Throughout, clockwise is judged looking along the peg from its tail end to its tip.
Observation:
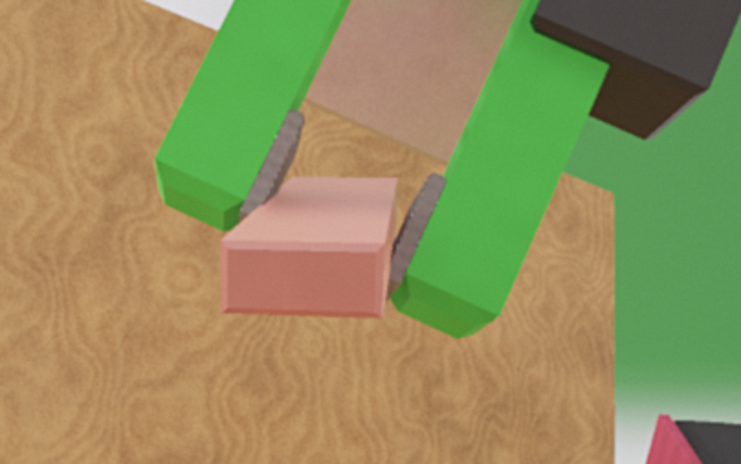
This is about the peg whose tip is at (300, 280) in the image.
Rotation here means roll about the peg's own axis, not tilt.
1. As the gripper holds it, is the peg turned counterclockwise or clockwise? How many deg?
clockwise, 24 deg
